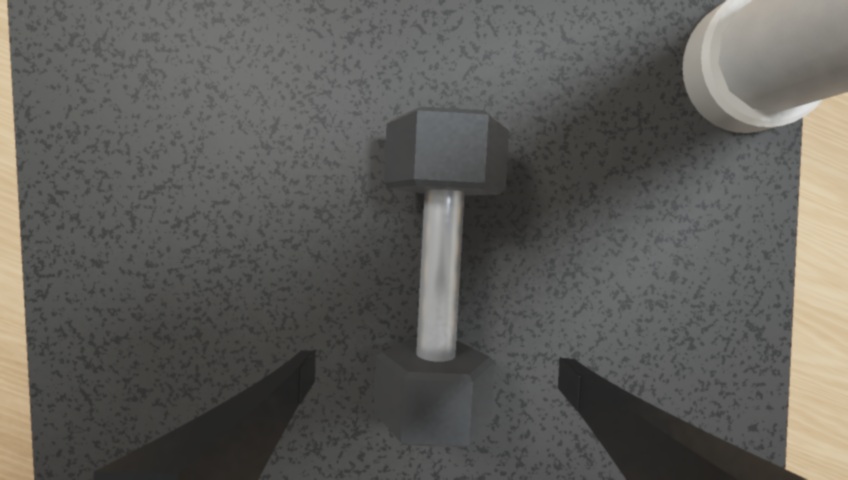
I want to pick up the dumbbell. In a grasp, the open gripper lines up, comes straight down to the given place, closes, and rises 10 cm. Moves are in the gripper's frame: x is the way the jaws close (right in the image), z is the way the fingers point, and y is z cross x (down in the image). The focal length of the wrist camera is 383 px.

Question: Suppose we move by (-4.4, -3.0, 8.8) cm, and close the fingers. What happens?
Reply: A finger hits the dumbbell on the way in.

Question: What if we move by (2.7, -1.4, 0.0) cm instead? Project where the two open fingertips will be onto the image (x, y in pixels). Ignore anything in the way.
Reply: (387, 330) and (629, 337)

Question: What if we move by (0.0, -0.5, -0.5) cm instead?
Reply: (312, 357) and (563, 364)

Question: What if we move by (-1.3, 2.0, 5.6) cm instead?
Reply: (317, 362) and (492, 367)

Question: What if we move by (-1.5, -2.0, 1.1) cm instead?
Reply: (284, 304) and (513, 311)

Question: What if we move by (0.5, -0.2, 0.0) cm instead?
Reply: (329, 361) and (572, 368)

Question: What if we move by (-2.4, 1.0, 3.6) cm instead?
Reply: (284, 356) and (478, 361)

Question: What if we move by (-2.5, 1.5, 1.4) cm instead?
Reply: (263, 387) and (485, 393)

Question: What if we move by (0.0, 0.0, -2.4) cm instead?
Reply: (295, 394) and (585, 402)
